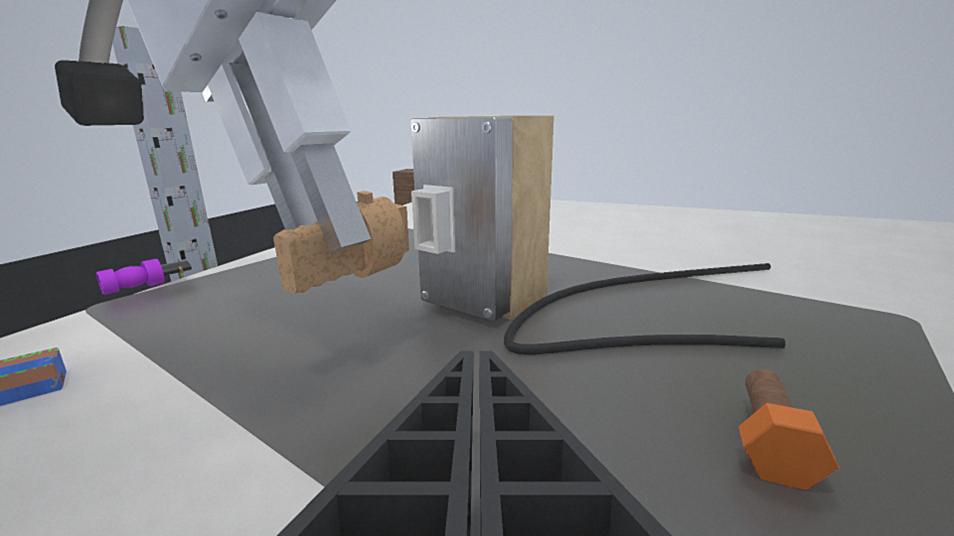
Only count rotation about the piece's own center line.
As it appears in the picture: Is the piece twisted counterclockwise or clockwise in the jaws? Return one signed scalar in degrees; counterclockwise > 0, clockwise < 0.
-28.0
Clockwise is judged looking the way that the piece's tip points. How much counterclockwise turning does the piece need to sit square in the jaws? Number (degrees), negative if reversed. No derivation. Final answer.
28.0
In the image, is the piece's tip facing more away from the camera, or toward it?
away
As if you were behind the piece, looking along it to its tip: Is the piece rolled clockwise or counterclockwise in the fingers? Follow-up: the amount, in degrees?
clockwise, 28.0°
